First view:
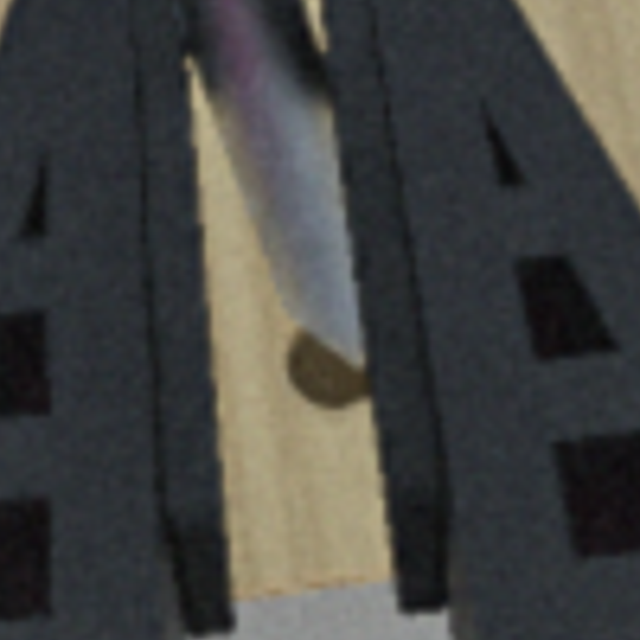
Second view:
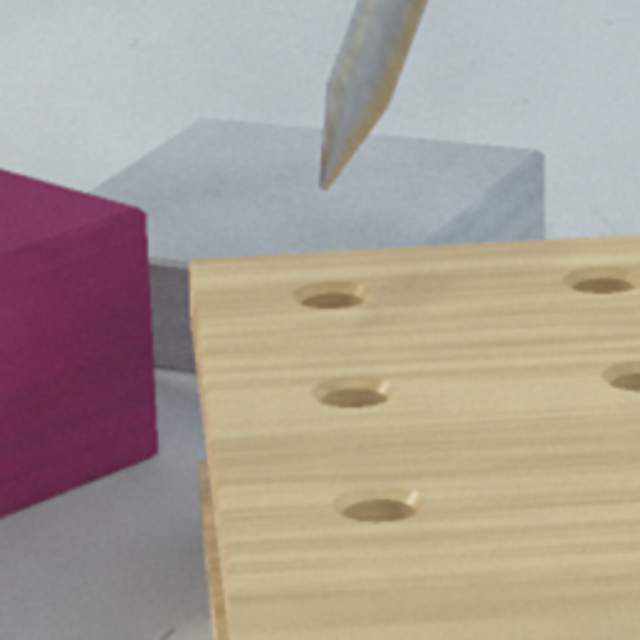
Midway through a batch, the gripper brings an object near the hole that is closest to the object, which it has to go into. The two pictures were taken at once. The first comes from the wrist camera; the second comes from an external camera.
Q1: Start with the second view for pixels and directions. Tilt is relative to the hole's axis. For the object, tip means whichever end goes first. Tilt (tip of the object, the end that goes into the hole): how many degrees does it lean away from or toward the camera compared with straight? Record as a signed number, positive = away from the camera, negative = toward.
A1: -8°
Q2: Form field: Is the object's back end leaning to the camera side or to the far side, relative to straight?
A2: The back end leans 8° to the far side.
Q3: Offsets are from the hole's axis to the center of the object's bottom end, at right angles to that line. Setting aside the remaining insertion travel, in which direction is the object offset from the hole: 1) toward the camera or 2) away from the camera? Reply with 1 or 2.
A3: 1
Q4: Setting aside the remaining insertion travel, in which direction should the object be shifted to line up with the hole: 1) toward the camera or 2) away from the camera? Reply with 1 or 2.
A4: 2
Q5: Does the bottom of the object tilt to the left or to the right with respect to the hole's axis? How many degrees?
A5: 22° left
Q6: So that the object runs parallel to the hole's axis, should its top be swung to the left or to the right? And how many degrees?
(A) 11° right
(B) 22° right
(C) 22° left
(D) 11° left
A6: C
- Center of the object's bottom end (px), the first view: [359, 360]
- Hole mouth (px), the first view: [335, 358]
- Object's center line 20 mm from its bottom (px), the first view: [290, 156]
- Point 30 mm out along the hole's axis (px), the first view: [337, 290]
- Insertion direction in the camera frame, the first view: [0.03, 0.33, 0.94]
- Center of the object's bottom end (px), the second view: [322, 188]
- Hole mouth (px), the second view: [353, 391]
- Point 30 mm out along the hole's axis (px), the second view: [344, 39]
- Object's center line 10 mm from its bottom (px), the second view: [366, 72]
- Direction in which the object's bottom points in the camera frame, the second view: [-0.34, 0.89, 0.29]
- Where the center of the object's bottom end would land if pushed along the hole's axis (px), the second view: [329, 397]
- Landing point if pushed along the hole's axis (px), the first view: [355, 393]
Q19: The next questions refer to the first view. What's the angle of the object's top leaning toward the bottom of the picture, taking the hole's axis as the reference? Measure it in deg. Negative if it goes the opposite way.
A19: -21
